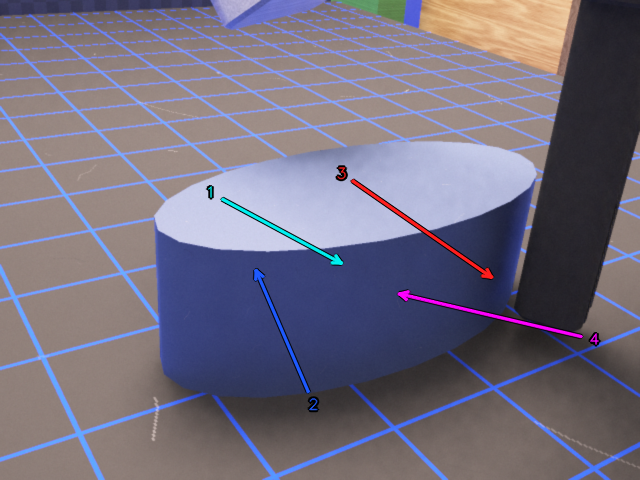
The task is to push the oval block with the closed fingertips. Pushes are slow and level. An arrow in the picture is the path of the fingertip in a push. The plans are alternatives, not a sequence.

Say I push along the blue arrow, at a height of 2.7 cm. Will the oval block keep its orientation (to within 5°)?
No

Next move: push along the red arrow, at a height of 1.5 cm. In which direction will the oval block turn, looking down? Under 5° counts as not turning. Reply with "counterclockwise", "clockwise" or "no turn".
clockwise
